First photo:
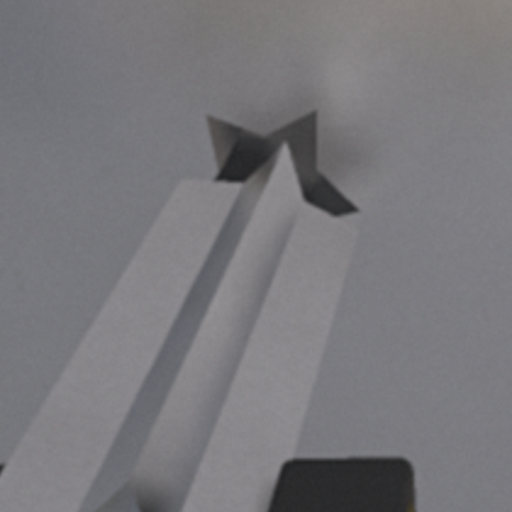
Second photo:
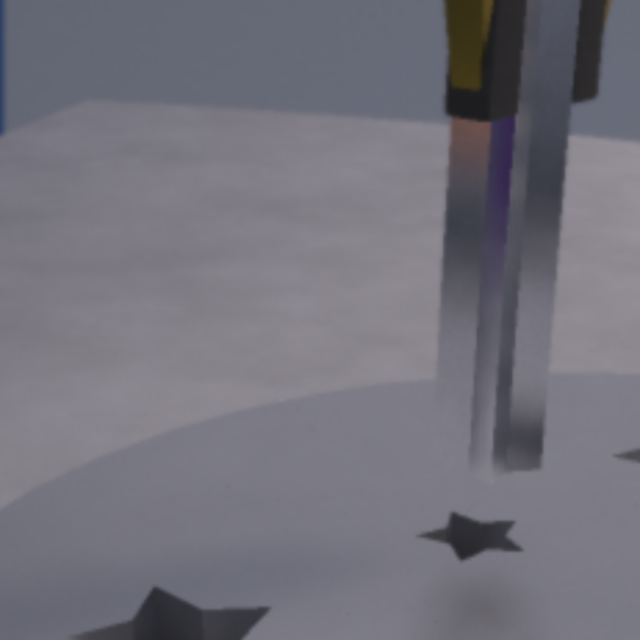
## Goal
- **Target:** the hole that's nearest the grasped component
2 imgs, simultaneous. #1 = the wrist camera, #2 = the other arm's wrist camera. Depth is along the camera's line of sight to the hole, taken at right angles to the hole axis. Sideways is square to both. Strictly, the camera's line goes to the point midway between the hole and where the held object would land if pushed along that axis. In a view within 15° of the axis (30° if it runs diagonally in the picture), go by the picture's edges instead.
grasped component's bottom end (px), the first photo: [264, 231]
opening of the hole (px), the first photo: [269, 186]
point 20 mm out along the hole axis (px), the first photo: [240, 250]
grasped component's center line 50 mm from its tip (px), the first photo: [168, 450]
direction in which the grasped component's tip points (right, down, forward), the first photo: [-0.01, -0.43, 0.90]
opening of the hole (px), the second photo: [473, 535]
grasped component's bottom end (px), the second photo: [485, 461]
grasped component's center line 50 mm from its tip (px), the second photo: [507, 138]
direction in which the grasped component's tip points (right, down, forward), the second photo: [-0.10, 0.93, 0.35]
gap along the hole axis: 12.5 mm
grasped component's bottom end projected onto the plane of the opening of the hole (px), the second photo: [481, 534]
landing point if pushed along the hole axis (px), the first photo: [281, 192]
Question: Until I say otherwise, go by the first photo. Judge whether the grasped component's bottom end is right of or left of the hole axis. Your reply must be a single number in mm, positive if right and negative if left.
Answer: 1.3
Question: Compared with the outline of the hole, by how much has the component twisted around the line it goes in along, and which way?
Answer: Anticlockwise, 17°.
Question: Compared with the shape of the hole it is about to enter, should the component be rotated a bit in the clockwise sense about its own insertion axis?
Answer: Yes
